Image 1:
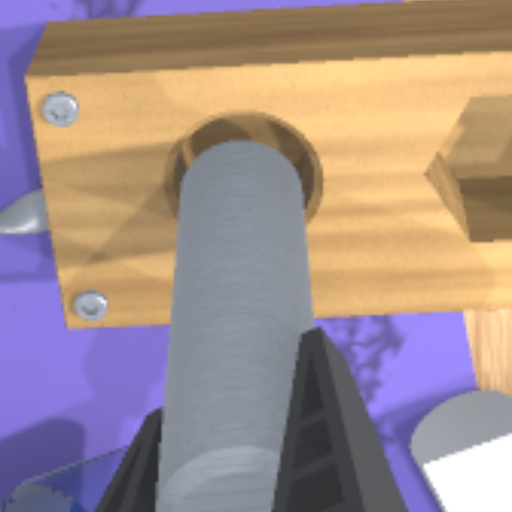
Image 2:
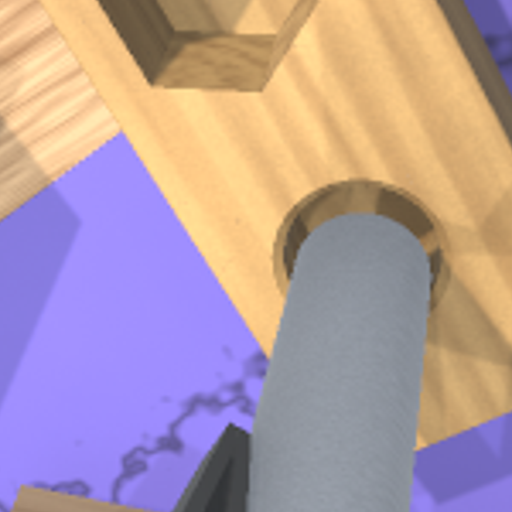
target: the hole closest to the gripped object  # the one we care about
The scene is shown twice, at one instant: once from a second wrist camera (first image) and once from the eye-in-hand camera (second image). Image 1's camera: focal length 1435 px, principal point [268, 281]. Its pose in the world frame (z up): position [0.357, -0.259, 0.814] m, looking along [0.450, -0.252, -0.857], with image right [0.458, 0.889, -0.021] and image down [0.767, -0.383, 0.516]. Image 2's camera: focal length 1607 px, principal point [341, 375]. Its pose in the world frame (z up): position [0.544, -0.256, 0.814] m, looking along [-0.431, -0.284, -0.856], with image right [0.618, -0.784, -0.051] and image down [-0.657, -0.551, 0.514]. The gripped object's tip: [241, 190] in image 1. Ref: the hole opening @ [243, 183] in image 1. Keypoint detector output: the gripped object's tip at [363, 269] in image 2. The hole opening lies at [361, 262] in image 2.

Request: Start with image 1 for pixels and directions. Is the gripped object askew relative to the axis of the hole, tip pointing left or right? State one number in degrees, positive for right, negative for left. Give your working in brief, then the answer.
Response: Tip at [241, 190]
50 mm back along its center line: [242, 348]
If it were straight, that would be at [228, 355]
The difference has a component of 13.5 px right
At about 7.2 px/mm, that's 13.5 / 7.2 = 1.9 mm
Its tail end leans asin(1.9 / 50) = 2° that way, so its tip points left
So: -2
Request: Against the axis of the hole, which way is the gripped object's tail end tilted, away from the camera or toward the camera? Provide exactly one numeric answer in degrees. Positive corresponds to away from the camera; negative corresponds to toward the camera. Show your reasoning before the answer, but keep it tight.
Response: Tip at [241, 190]
50 mm back along its center line: [242, 348]
If it were straight, that would be at [228, 355]
The difference has a component of 8.0 px toward the camera
At about 5.94 px/mm, that's 8.0 / 5.94 = 1.3 mm
Its tail end leans asin(1.3 / 50) = 1° that way, so its tip points away from the camera
So: -1
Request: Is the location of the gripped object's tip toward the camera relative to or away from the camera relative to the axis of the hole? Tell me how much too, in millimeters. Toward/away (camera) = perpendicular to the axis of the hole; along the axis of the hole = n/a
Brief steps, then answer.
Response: Image 1: tip at [241, 190], hole at [243, 183]
Image 2: tip at [363, 269], hole at [361, 262]
Let g be the gap along the axis, d the offset away from image 1's camera, and s the offset to the right in image 1
s ≈ -0.3 mm
In image 1 it looks 1.3 mm out along the axis: 0.46 g + 0.89 d = 1.3
In image 2 it looks 1.1 mm out along the axis: 0.45 g - 0.36 d - 0.81 s = 1.1
Solving: g = 2.2 mm, d = 0.3 mm
So: away, 0.3 mm
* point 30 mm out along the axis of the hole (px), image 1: [236, 272]
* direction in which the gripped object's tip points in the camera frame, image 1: [-0.02, -0.50, 0.87]
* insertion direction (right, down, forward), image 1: [0.02, -0.52, 0.86]
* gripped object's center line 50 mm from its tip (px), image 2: [332, 445]
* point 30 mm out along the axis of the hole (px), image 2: [353, 362]
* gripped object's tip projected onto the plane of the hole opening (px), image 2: [364, 263]
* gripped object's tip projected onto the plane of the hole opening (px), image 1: [241, 184]
